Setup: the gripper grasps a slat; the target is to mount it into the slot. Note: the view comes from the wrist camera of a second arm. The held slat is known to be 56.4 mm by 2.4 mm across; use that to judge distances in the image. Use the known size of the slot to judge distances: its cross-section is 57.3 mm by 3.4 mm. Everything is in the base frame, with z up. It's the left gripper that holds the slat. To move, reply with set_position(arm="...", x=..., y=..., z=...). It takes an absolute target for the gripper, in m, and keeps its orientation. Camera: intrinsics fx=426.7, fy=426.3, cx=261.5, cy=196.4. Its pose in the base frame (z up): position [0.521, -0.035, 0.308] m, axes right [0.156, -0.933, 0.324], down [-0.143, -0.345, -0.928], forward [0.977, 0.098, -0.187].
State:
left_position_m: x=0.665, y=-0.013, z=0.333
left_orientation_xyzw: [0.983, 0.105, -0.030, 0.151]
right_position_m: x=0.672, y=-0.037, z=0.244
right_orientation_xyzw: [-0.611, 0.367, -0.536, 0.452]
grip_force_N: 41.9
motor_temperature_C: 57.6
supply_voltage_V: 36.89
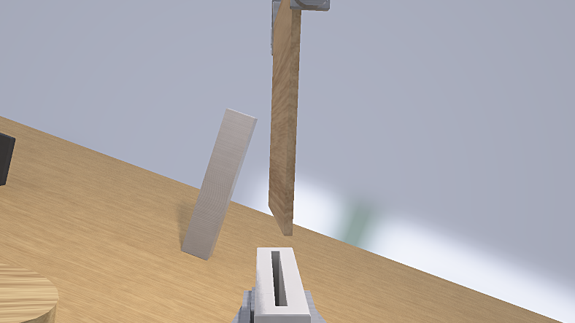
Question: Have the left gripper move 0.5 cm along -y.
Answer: set_position(arm="left", x=0.665, y=-0.018, z=0.333)
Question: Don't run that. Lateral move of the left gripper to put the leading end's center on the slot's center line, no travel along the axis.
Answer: set_position(arm="left", x=0.665, y=-0.013, z=0.333)
